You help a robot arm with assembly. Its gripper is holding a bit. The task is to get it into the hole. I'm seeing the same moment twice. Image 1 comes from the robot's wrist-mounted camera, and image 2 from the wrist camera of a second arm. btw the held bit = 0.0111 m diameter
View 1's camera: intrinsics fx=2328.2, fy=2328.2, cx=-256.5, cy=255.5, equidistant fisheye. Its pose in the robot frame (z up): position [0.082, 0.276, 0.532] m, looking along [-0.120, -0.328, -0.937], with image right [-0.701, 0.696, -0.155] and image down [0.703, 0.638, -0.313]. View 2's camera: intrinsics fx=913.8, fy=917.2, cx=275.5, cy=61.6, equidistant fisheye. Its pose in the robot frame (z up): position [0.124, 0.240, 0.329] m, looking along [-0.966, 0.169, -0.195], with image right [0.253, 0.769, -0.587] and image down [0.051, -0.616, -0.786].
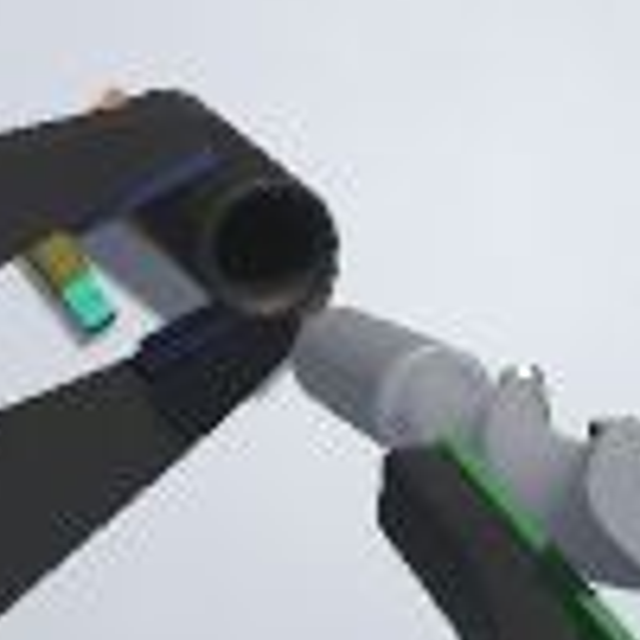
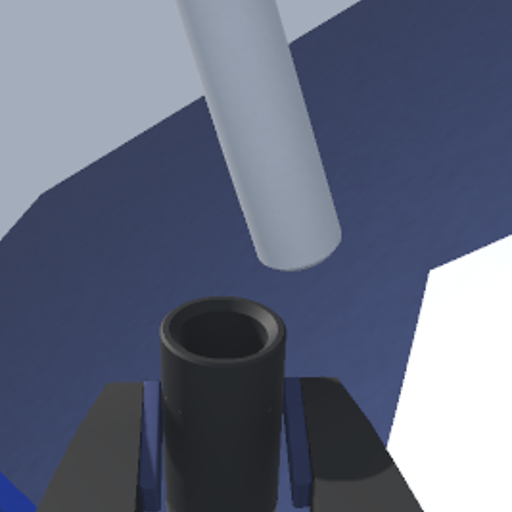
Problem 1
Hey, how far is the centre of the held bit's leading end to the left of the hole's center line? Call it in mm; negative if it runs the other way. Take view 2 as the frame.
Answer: -9.8
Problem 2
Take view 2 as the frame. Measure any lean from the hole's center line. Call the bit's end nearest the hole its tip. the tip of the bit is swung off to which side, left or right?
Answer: right
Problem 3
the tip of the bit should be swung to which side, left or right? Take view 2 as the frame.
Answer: left
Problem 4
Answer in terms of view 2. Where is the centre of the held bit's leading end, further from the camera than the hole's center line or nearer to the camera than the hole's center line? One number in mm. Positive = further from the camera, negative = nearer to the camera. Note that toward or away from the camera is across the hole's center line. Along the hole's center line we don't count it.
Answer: +0.7
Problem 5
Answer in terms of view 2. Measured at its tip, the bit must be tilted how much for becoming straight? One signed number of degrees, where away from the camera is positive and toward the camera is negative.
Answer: -3°
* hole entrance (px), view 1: (268, 251)
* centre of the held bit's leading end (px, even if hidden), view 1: (339, 356)
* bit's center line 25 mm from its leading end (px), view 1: (382, 379)
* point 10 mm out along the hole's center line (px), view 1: (297, 278)
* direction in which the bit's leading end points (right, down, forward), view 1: [0.08, -0.04, 1.00]
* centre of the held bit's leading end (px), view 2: (301, 250)
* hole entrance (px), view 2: (223, 327)
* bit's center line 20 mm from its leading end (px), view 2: (258, 112)
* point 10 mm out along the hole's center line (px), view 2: (224, 263)
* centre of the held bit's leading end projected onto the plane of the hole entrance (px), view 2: (297, 327)
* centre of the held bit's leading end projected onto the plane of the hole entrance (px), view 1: (305, 322)
